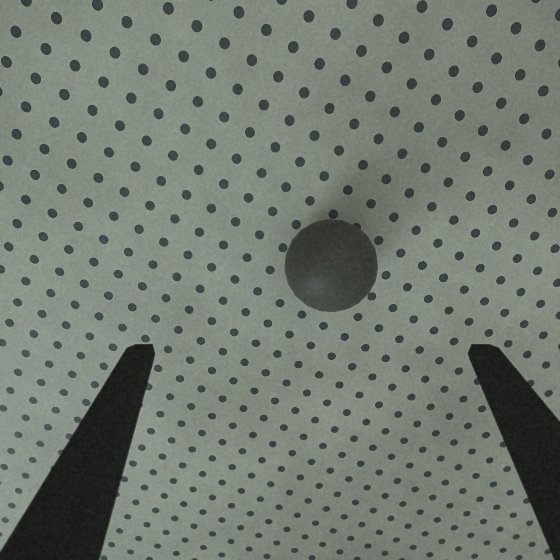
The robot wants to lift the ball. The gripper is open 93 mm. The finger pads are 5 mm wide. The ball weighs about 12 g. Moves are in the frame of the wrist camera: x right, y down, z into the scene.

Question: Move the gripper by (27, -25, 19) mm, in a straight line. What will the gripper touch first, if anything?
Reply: Nothing

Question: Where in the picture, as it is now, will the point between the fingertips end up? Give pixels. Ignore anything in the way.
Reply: (386, 267)

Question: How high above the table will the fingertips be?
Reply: 26 mm

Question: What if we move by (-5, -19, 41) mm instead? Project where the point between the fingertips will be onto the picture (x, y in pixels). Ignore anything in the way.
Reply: (291, 282)

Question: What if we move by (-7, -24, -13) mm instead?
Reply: (289, 265)
